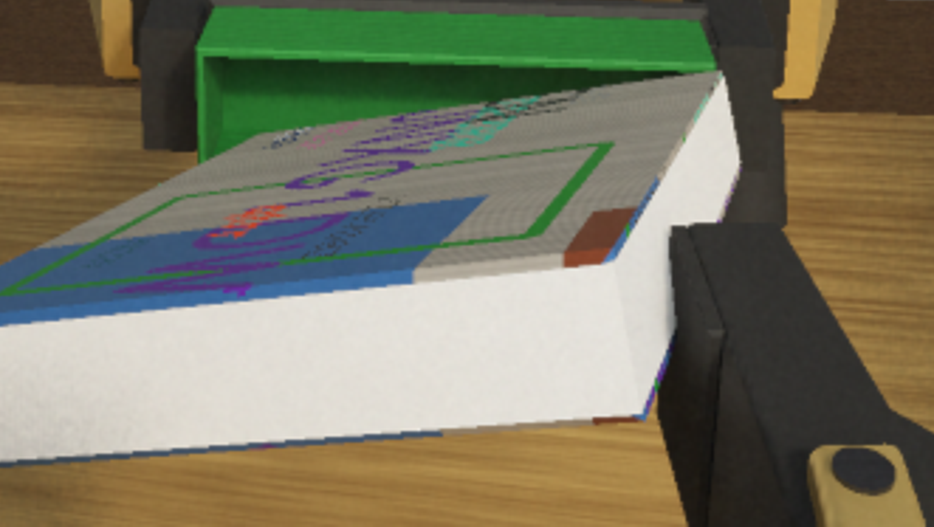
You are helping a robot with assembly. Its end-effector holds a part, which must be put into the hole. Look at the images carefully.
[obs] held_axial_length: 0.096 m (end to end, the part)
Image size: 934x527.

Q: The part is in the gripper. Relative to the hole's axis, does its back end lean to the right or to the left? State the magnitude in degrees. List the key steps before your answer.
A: Leading end at (490, 149)
50 mm back along its center line: (388, 237)
If it were straight, that would be at (494, 342)
The difference has a component of 107.4 px to the left
At about 8.69 px/mm, that's 107.4 / 8.69 = 12.4 mm
Its back end leans asin(12.4 / 50) = 14° that way, so its leading end points to the right
So: left, 14 deg
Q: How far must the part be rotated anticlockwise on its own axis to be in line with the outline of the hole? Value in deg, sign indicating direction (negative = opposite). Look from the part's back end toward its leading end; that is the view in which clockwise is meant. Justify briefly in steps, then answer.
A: Across its leading end, its midline runs from (483, 108) to (498, 190)
Matched to the hole, that would run from (493, 108) to (488, 190)
So it's rolled about 14° anticlockwise
So: -14
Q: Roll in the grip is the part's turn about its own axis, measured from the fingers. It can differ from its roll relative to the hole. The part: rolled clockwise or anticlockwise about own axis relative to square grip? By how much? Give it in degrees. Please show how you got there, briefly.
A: Across its leading end, its midline runs from (483, 108) to (498, 190)
Square in the fingers, that would run from (491, 108) to (490, 190)
So it's rolled about 11° anticlockwise
So: anticlockwise, 11 deg
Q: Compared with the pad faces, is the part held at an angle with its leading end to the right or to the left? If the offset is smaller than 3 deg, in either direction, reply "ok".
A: right
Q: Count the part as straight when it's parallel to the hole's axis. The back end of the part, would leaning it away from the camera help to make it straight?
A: Yes
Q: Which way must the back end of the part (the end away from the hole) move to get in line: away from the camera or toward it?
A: Away from the camera
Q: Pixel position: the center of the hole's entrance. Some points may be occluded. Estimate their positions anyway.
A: (452, 124)
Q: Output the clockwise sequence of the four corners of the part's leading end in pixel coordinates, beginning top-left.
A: (267, 138), (720, 76), (736, 162), (280, 216)
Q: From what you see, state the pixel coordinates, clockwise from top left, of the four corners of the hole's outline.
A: (203, 56), (707, 72), (699, 192), (205, 175)
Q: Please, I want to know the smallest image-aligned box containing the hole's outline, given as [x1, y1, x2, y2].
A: [203, 56, 707, 192]
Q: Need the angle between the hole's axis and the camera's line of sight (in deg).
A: 25 deg
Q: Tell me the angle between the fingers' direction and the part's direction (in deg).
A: 25 deg
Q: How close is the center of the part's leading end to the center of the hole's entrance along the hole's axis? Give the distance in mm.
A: 9.4 mm
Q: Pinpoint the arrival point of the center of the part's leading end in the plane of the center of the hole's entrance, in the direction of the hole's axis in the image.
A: (490, 122)
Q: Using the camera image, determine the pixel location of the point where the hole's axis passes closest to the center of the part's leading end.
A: (451, 151)
